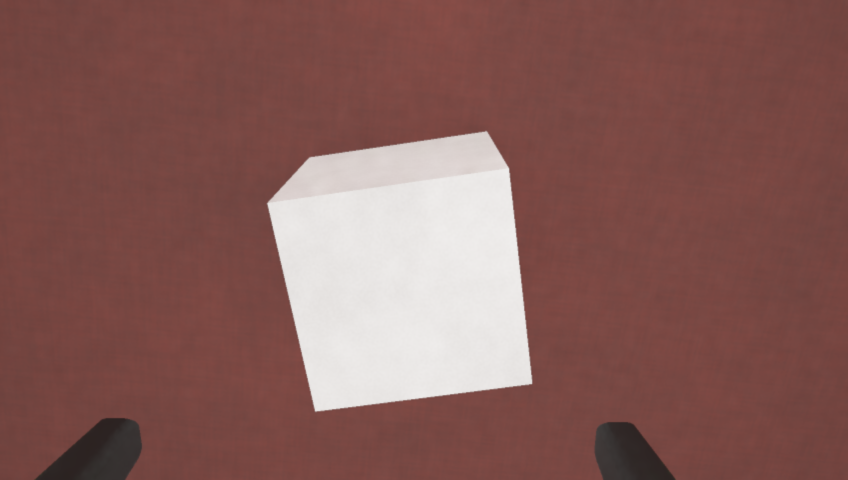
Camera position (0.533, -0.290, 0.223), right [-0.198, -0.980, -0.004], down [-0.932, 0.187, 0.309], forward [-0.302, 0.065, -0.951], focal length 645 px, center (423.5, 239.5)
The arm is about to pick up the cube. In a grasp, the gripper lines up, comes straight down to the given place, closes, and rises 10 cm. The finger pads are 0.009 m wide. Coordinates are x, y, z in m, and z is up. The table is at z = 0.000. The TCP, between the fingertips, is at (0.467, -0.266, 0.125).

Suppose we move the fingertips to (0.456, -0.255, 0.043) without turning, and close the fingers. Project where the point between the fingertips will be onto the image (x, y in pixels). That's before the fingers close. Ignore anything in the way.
(364, 313)

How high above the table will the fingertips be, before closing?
0.043 m

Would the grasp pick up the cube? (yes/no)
no

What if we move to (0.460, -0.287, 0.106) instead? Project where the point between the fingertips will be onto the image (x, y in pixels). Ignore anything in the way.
(485, 395)
